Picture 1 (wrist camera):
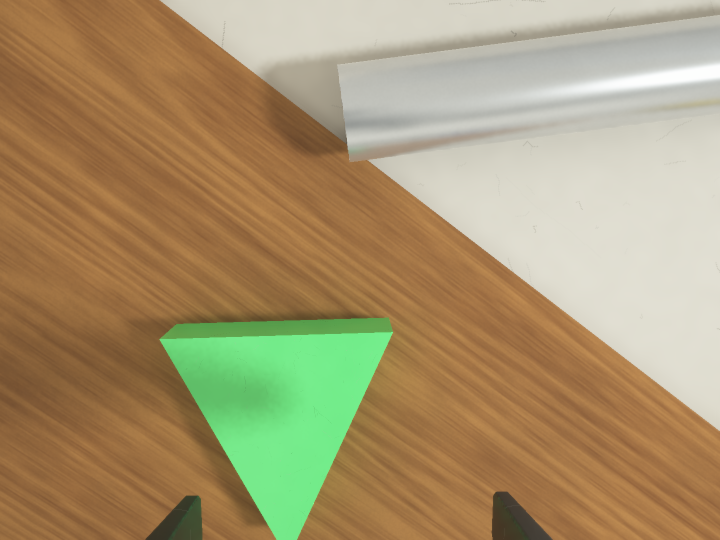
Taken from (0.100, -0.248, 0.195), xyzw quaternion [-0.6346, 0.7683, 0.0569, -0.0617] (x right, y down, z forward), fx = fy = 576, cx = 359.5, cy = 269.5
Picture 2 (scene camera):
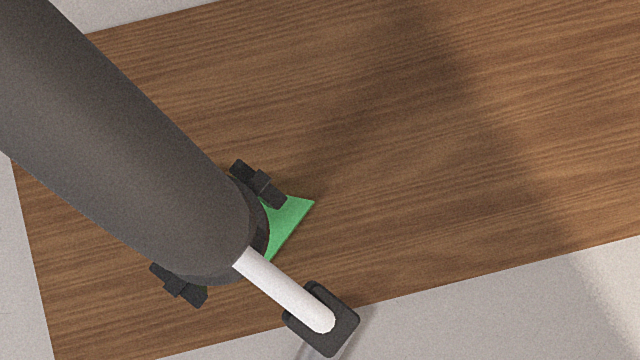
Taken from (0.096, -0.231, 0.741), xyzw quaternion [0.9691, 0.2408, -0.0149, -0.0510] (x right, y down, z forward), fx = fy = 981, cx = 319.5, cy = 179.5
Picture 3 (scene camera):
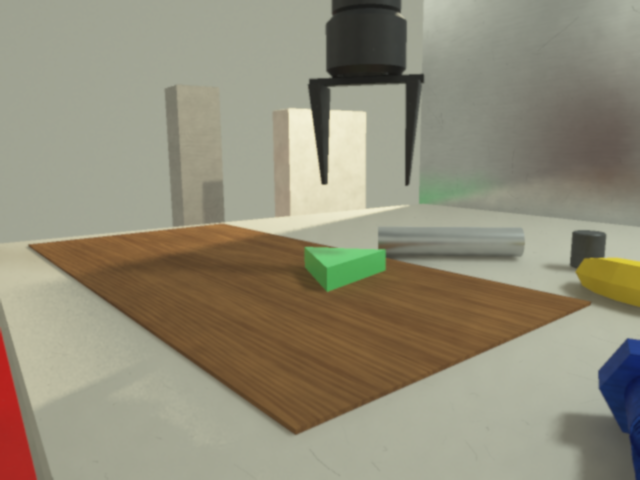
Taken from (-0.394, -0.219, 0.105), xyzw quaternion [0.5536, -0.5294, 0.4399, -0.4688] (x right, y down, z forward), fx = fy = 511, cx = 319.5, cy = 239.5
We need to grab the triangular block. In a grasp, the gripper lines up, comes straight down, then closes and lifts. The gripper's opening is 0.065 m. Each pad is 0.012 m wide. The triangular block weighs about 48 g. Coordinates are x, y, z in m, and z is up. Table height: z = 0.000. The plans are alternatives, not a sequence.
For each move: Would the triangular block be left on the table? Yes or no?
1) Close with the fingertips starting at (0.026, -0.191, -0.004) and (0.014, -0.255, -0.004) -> Yes
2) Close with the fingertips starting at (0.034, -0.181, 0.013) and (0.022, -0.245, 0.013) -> No
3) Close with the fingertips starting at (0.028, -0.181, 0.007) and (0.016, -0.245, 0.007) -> No
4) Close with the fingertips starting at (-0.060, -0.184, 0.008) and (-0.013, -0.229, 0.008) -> Yes
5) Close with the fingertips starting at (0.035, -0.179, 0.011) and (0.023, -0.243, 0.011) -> No
